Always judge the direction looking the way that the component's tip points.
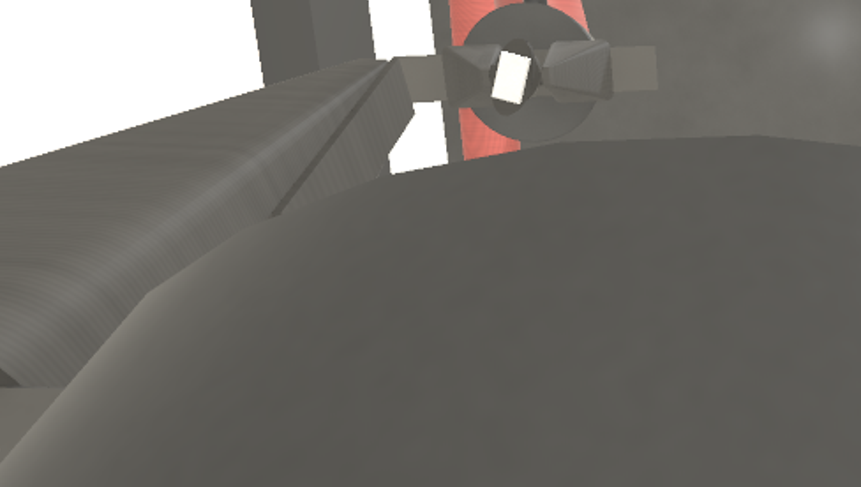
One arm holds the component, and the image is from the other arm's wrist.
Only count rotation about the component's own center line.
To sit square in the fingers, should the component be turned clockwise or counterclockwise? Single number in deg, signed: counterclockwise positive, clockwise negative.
-18

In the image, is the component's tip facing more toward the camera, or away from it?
toward
